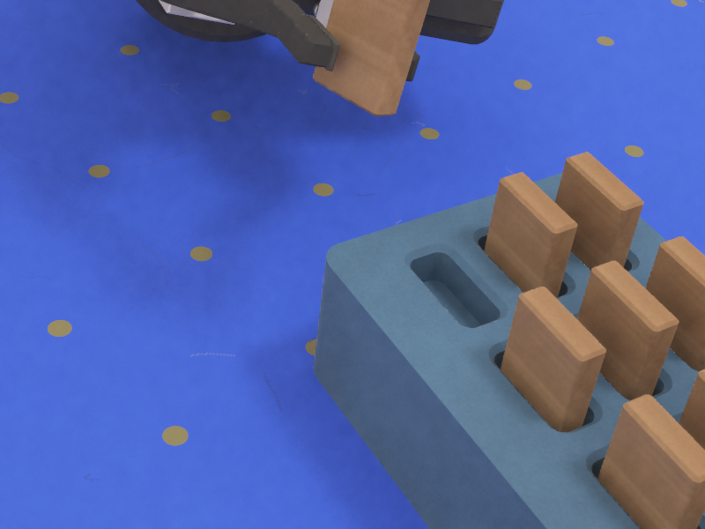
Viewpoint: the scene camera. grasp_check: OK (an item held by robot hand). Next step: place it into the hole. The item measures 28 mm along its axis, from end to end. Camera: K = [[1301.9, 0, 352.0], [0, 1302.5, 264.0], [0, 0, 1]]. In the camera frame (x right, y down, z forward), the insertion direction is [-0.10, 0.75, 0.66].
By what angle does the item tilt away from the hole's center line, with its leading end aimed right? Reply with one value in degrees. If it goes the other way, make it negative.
-8
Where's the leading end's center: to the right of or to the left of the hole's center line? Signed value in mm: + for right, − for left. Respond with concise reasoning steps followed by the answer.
Leading end at (352, 98), hole at (455, 284)
Gap along the axis ≈ 31.4 mm
Pushed straight in, it lands at (339, 209)
Its miss has a component of 126.1 px left
Scale that way ≈ 4.39 px/mm
Offset = 126.1 / 4.39 = 28.7 mm
So: -28.7
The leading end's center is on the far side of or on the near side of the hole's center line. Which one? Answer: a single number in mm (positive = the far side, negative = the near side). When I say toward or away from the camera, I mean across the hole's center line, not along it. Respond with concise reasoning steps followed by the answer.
Leading end at (352, 98), hole at (455, 284)
Gap along the axis ≈ 31.4 mm
Pushed straight in, it lands at (339, 209)
Its miss has a component of 55.6 px to the far side
Scale that way ≈ 2.83 px/mm
Offset = 55.6 / 2.83 = 19.6 mm
So: 19.6
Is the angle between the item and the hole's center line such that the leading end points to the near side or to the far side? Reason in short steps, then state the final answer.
If it were straight, the item would be seen about 56° from end-on
It's seen about 73° from end-on
Its back end leans 73 - 56 = 17° to the far side, so its leading end points to the near side
So: near side
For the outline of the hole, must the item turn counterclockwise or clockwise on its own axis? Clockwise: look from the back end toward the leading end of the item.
clockwise
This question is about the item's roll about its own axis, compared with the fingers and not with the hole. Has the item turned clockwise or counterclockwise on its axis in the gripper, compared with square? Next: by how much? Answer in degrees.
counterclockwise, 25°
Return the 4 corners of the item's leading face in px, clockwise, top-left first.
(314, 81), (331, 80), (392, 115), (375, 116)
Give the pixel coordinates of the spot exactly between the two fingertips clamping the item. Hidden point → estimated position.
(363, 62)
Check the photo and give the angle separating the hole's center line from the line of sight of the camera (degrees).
49°
